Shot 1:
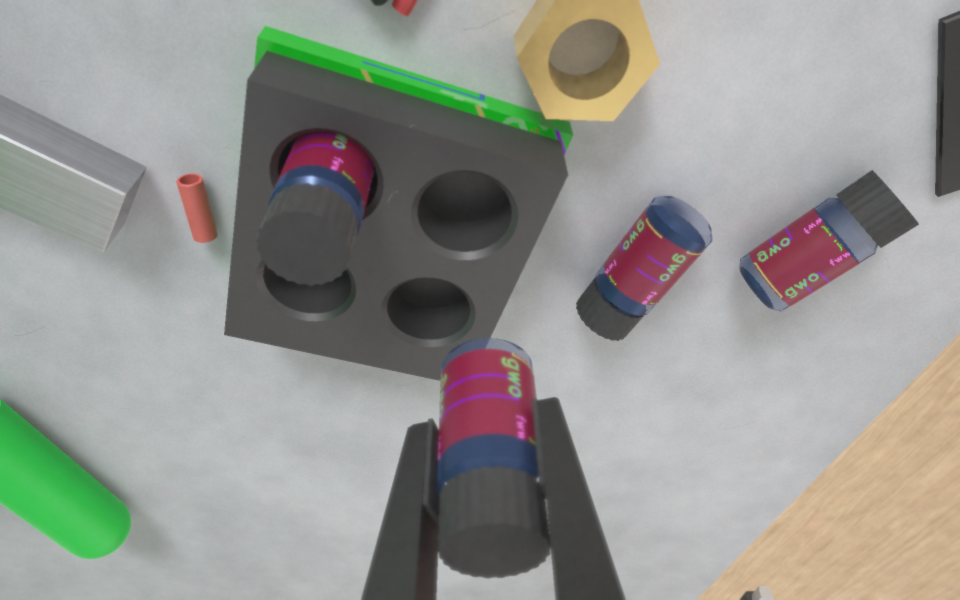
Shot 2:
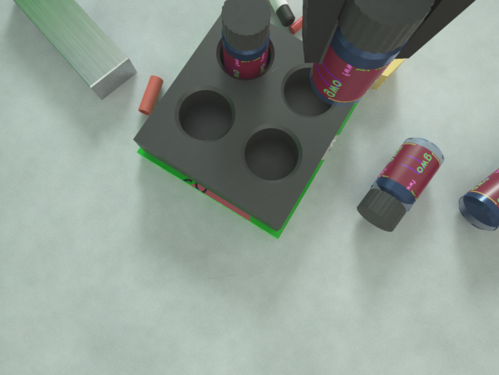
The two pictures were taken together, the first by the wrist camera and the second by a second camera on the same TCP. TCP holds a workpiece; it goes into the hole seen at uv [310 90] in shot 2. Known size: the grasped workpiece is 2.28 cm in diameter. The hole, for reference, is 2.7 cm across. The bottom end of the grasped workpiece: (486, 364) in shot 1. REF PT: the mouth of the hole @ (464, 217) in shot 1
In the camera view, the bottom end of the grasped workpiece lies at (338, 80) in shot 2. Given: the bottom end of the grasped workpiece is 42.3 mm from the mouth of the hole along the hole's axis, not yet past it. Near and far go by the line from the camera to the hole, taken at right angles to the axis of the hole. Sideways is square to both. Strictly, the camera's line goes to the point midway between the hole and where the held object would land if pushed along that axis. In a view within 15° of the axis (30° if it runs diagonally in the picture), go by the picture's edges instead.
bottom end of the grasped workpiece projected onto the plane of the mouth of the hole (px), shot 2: (315, 120)
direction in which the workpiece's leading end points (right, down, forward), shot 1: [-0.02, -0.66, 0.75]
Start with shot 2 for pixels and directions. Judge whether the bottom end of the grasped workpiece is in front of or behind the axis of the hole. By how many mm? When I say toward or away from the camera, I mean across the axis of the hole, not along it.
in front, 14 mm
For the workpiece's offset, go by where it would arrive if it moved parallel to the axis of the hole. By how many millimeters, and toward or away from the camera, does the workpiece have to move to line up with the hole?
14 mm away from the camera.
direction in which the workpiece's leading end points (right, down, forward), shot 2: [-0.04, 0.18, 0.98]
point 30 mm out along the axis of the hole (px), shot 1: (463, 285)
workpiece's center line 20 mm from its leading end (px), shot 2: (355, 51)
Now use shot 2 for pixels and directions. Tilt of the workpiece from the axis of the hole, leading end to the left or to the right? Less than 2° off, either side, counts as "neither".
neither
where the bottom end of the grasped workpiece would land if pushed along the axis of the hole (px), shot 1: (484, 260)
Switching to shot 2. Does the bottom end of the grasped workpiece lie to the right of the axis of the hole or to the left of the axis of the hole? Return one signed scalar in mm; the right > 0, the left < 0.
9
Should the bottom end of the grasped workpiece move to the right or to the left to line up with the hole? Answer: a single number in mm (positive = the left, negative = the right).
9
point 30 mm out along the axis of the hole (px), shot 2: (323, 58)
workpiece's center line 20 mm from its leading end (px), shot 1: (489, 429)
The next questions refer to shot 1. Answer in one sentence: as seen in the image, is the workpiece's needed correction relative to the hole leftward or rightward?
Its needed correction is leftward.
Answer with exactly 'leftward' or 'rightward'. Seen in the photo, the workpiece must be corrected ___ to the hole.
leftward
